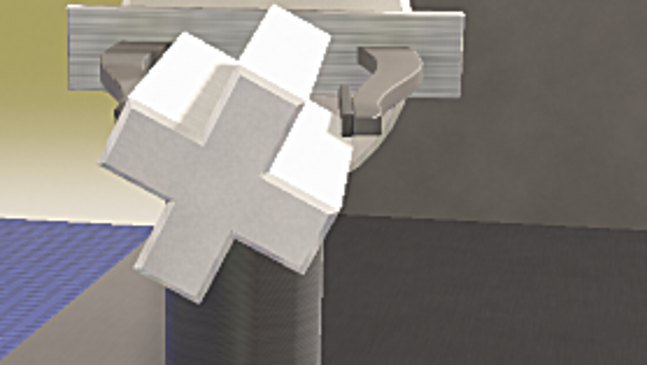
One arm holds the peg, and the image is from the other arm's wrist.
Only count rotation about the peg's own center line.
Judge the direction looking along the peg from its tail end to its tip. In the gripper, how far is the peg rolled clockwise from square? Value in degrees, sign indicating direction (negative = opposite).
-27
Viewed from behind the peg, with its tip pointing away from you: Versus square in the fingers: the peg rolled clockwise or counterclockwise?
counterclockwise
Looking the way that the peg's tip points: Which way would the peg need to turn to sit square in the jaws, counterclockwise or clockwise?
clockwise
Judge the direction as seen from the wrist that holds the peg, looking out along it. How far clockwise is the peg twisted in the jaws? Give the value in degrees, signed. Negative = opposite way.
-27
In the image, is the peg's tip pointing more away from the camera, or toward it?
toward
